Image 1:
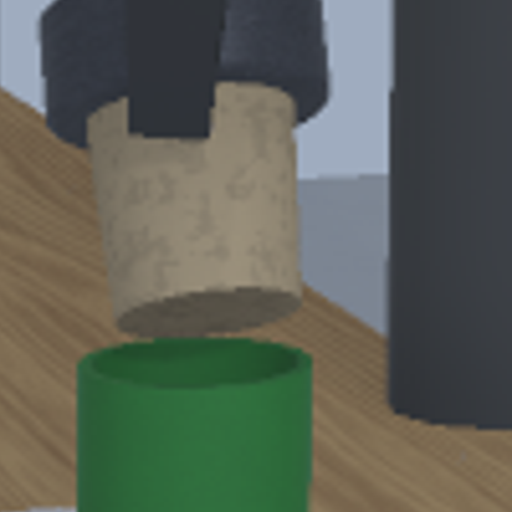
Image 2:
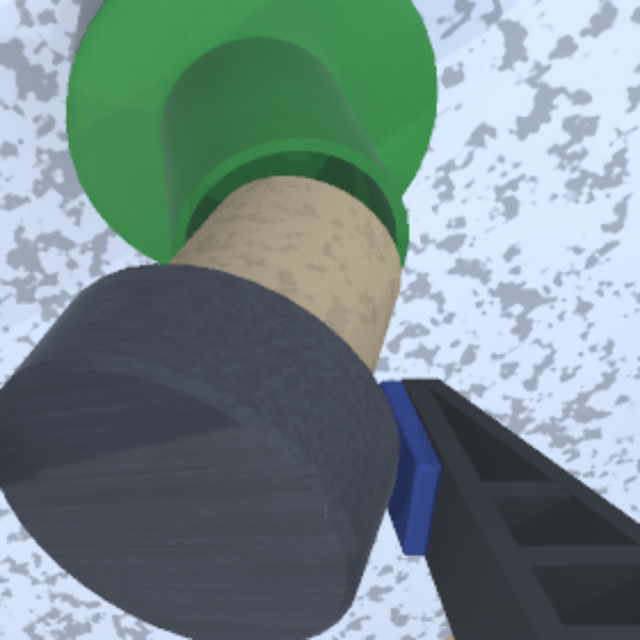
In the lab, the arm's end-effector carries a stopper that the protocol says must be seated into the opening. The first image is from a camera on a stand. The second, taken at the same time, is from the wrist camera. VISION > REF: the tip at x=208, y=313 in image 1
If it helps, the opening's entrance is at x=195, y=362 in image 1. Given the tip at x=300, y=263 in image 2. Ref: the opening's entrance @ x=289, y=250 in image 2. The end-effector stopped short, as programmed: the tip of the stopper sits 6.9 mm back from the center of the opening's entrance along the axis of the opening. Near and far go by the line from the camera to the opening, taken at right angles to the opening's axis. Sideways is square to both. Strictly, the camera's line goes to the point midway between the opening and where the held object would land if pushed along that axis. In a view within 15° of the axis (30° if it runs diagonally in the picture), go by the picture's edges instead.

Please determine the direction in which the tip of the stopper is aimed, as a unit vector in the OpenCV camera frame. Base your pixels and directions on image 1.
[0.16, 0.91, -0.37]
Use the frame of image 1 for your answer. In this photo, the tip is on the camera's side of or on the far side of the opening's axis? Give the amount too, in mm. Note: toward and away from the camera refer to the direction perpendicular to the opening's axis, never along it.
Camera's side, 1 mm
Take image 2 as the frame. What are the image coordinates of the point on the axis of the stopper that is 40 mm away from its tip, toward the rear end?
x=176, y=483
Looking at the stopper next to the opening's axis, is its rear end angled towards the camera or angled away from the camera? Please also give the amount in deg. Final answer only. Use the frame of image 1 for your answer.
Away, 27°
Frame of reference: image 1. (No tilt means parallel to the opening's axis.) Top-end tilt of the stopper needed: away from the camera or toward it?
The top end needs tilting 27° toward the camera.
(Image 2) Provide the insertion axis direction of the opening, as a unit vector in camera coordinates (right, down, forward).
[0.01, -0.53, 0.85]
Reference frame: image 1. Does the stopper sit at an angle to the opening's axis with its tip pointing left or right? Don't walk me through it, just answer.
Right
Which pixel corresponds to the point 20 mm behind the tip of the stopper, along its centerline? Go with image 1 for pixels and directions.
x=195, y=174
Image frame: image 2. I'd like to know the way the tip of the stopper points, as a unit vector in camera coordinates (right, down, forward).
[0.44, -0.60, 0.67]
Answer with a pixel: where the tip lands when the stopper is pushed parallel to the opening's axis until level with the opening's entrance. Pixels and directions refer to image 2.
x=292, y=239
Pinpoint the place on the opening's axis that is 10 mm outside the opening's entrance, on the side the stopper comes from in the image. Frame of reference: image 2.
x=300, y=287
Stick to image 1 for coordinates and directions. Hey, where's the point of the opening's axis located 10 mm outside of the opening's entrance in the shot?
x=196, y=290
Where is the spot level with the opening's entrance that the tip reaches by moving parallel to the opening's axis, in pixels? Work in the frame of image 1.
x=208, y=362
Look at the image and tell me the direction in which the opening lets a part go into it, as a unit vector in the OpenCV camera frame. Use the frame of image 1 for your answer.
[-0.02, 1.00, 0.05]
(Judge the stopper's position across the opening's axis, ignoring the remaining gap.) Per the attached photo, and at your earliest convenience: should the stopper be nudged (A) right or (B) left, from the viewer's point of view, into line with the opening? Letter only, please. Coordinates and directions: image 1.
B
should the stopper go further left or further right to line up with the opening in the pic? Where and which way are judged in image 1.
further left
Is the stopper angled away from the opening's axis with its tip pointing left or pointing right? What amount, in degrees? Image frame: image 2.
Right, 27°
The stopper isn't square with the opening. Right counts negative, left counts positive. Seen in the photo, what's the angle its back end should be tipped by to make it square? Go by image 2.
-27°
